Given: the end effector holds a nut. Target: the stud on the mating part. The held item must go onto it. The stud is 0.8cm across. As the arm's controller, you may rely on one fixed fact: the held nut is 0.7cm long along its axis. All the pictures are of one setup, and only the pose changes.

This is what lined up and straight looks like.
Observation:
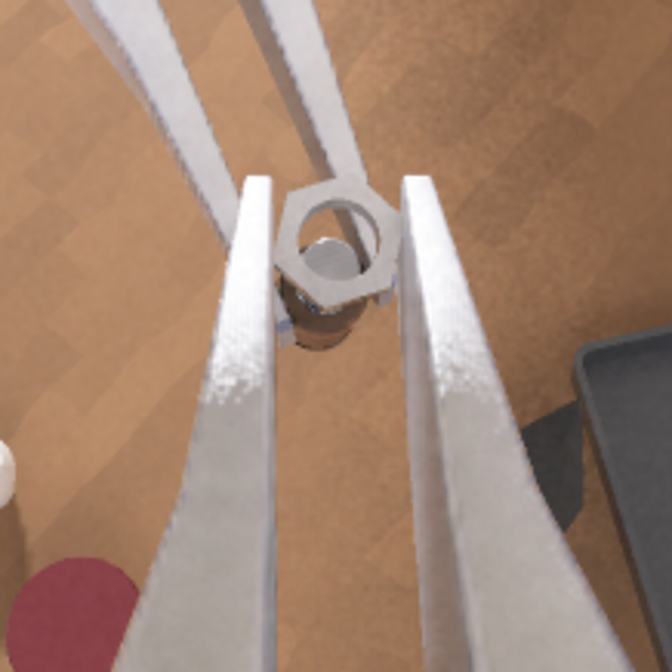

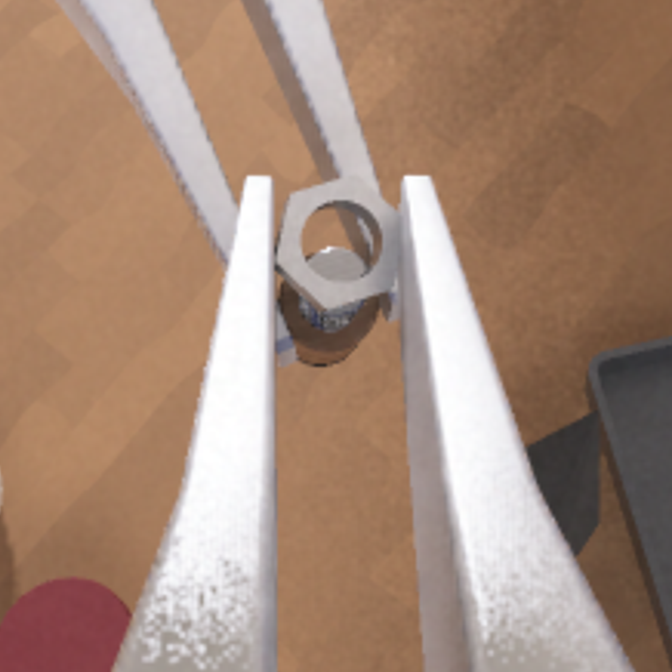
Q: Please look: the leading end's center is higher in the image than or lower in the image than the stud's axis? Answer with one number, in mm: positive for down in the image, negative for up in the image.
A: -3.5
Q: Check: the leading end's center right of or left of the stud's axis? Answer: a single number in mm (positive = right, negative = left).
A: -0.3
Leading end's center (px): x=333, y=246
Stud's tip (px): x=336, y=281
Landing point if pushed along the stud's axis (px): x=332, y=250
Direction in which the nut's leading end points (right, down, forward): [-0.08, 0.18, 0.98]
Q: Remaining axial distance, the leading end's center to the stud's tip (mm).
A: Unclear from nearly end-on: roughly 0 to 13 mm. A side view would help.
